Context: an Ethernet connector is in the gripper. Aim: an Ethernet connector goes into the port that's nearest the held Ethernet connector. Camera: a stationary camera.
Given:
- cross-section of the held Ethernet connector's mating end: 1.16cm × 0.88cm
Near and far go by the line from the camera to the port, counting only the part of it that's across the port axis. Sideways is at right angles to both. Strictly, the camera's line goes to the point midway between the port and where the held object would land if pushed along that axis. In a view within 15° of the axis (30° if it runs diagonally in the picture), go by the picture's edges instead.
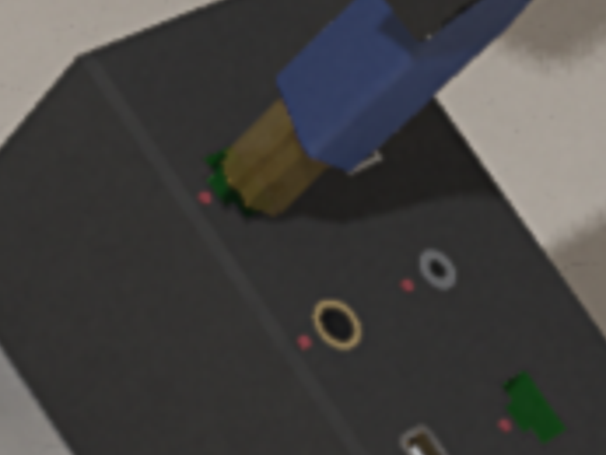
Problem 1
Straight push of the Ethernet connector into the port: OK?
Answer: No. Tilt the Ethernet connector's rear end 17° toward the camera, pivoting on its tip. Turn it 29° counterclockwise, as seen from its rear end. Shift the Ethernet connector 1.4 mm up in the image. Then slide it straight in.

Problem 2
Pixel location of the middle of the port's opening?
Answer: (238, 182)

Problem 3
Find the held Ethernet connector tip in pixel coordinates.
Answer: (249, 184)

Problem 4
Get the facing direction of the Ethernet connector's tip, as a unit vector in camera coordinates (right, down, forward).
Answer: [-0.61, 0.54, 0.58]

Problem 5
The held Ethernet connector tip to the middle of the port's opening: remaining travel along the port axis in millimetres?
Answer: 1.8 mm

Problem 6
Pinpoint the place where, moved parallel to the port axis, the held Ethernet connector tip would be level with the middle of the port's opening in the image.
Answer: (243, 190)
